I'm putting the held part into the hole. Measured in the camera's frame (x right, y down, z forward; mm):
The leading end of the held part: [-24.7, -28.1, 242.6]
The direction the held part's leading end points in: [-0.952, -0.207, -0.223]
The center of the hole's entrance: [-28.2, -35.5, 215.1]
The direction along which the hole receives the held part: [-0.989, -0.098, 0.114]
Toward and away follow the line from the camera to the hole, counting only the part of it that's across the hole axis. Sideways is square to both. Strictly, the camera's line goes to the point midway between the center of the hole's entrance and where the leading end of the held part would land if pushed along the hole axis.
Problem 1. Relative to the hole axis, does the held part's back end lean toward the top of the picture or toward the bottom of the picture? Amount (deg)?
down, 9 deg

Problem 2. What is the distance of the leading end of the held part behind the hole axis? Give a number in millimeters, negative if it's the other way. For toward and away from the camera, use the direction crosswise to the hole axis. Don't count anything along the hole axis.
26.7

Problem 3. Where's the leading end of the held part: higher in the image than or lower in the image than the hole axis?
lower

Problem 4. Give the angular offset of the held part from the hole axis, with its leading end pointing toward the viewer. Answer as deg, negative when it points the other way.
19
